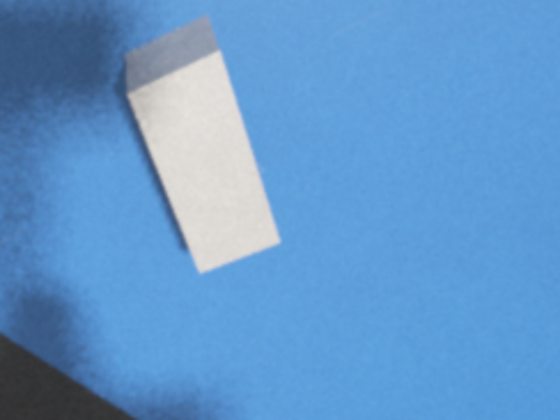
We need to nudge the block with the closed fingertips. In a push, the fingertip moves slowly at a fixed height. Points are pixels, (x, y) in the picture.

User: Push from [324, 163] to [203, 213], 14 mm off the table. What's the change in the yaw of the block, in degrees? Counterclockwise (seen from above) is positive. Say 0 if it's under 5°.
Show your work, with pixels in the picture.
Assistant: In the picture, it goes mostly left.
The center of mass is at [203, 149].
The push's line passes below the center of mass.
Pushing left, below the center of mass, turns it clockwise.
Answer: -47
